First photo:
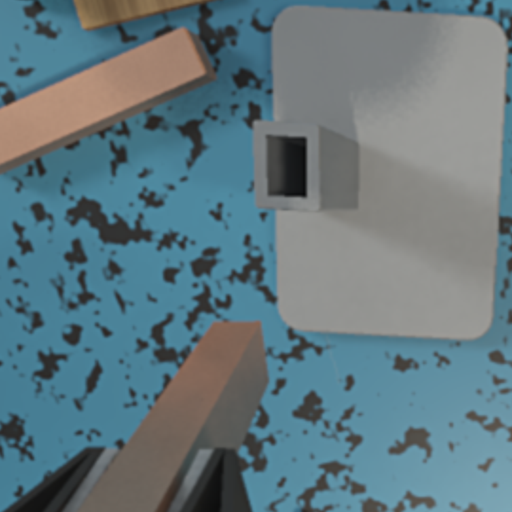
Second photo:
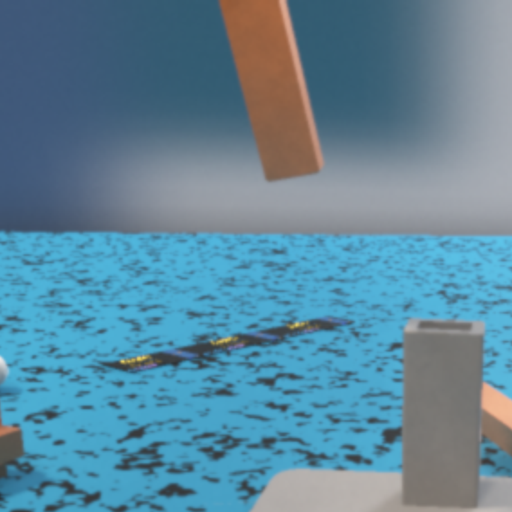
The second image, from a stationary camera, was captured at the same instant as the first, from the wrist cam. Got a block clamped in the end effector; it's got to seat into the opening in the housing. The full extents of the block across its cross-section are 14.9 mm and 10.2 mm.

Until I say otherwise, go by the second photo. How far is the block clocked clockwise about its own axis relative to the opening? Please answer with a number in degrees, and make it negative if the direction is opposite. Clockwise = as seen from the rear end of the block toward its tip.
-3
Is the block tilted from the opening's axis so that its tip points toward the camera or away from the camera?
away
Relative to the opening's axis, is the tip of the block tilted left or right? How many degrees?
13° right
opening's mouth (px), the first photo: (286, 166)
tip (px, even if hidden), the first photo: (242, 351)
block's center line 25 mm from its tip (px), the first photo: (214, 401)
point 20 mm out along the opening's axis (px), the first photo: (262, 162)
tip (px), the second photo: (295, 174)
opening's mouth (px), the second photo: (445, 325)
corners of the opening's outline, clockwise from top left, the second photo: (419, 320), (472, 322), (471, 330), (416, 328)
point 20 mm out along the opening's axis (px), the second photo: (446, 256)
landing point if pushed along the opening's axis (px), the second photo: (298, 320)
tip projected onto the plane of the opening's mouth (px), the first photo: (293, 322)
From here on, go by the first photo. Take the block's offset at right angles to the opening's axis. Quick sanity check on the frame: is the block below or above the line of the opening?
Below
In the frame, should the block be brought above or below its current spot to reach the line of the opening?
Above
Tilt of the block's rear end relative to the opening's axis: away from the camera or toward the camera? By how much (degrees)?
4° toward
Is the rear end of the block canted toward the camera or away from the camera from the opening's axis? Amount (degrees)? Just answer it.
4° toward
